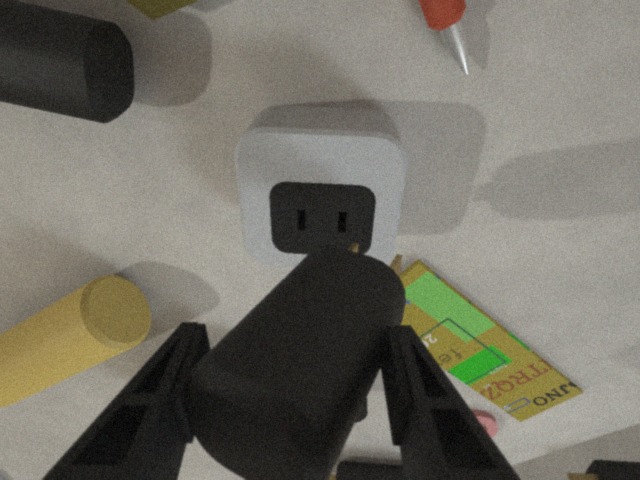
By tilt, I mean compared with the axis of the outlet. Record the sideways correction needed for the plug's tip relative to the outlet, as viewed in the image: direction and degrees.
Left, 22°
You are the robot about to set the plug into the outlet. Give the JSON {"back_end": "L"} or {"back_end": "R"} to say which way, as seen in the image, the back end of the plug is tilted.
{"back_end": "L"}
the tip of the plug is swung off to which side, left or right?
right
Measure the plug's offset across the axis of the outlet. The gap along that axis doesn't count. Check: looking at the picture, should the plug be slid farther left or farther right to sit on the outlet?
Farther left
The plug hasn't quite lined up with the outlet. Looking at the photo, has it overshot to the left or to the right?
It has overshot to the right.
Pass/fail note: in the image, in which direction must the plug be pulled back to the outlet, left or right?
Left
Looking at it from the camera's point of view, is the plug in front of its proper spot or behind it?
behind
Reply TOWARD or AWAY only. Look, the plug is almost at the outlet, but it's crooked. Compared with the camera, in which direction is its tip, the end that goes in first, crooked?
AWAY
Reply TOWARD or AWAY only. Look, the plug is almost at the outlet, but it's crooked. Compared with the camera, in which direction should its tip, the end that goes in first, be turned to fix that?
TOWARD
